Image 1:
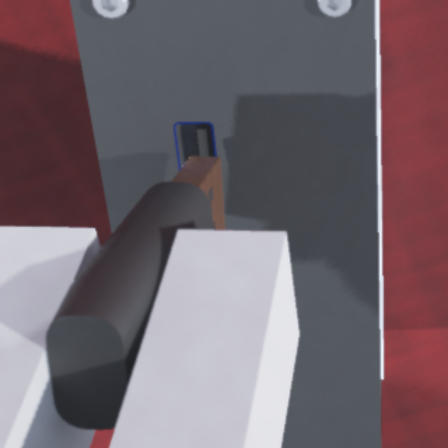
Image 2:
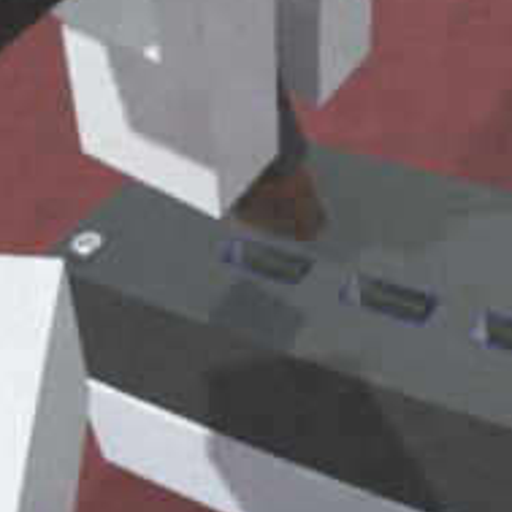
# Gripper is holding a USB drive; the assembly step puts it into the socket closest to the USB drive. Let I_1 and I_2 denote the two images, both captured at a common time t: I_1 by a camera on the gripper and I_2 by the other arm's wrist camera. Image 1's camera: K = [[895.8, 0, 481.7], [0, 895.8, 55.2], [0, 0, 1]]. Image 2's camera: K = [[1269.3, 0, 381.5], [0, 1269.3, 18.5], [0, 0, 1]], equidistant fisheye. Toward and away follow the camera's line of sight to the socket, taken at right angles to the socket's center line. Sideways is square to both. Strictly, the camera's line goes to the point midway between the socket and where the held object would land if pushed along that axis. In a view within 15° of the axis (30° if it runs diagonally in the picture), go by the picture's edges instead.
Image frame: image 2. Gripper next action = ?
Swing the USB drive's back end 11° right, pivoting on its tip. Shift the USB drive 3 mm left. Then push it straight in.
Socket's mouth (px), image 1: (197, 159)
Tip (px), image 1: (208, 193)
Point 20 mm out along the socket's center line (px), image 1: (170, 244)
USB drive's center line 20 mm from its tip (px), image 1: (160, 266)
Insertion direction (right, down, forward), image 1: [-0.10, -0.45, 0.89]
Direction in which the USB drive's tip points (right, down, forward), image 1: [0.01, -0.31, 0.95]
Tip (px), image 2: (284, 226)
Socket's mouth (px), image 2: (267, 261)
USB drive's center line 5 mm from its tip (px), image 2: (272, 198)
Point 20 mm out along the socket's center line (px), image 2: (242, 143)
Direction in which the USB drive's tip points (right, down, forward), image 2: [0.30, 0.82, 0.50]
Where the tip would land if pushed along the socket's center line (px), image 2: (290, 256)
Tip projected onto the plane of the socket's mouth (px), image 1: (214, 172)

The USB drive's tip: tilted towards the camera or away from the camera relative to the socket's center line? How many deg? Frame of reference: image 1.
6° away

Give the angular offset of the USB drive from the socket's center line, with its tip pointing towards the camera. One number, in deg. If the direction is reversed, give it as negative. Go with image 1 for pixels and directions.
-6
